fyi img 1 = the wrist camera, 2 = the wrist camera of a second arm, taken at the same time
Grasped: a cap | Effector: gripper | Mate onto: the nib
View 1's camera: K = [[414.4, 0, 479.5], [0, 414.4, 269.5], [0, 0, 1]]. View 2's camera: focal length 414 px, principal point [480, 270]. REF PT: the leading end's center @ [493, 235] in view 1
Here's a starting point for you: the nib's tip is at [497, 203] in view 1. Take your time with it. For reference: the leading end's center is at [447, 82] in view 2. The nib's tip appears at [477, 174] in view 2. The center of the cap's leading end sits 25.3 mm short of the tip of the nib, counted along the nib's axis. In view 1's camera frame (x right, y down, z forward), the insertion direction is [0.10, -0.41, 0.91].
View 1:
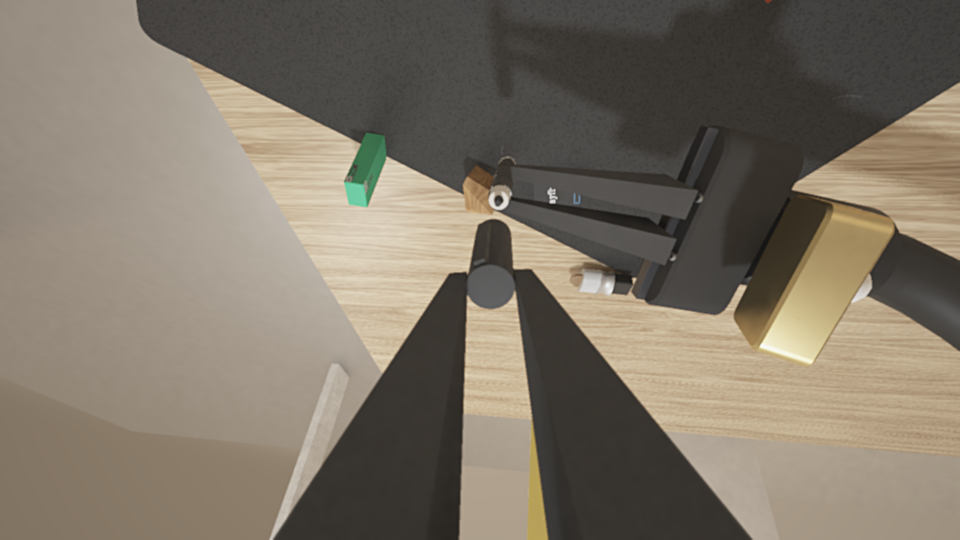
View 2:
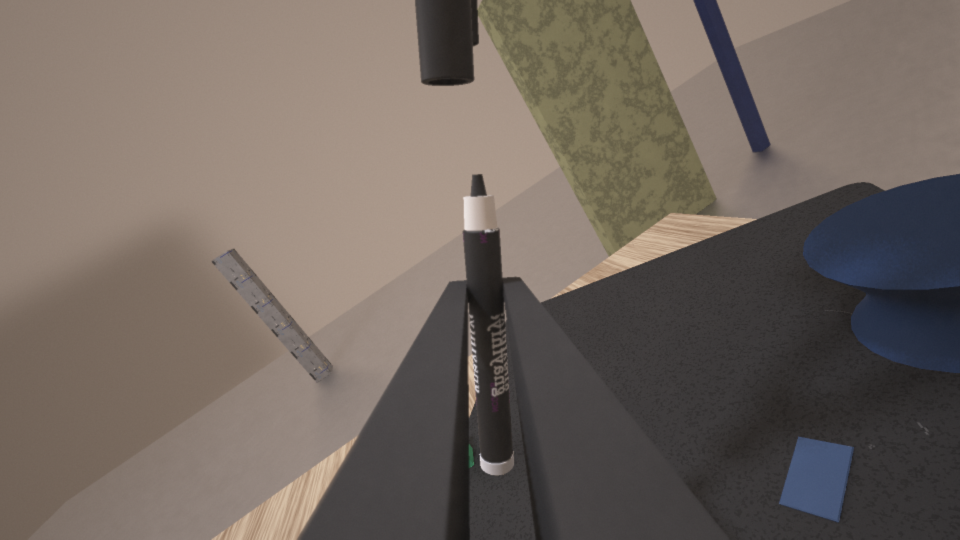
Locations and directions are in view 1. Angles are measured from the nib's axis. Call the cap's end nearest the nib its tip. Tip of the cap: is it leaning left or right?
Left.

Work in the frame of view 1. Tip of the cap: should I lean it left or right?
Right.

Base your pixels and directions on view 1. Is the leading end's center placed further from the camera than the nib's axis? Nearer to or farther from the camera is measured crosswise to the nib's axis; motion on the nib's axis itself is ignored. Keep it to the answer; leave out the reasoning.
yes

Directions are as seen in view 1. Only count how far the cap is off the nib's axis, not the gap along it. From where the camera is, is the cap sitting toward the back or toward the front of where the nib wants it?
back

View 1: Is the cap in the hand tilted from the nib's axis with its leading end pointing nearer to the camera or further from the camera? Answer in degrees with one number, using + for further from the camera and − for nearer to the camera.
1

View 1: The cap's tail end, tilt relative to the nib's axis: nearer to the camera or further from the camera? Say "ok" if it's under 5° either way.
ok

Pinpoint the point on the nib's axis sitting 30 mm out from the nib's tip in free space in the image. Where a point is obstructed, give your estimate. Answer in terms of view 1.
[492, 224]

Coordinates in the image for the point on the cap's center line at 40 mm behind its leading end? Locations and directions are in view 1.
[491, 276]

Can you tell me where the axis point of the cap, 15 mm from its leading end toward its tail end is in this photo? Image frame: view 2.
[444, 21]

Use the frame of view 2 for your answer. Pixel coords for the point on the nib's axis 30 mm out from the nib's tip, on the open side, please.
[469, 63]

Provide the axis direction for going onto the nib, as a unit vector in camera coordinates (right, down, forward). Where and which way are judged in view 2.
[0.07, 0.97, 0.23]

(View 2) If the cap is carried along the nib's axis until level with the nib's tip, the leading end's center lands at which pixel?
[455, 175]

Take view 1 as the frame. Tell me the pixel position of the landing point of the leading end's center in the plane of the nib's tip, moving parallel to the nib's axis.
[497, 217]

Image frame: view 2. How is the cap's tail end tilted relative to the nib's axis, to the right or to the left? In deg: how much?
right, 1°
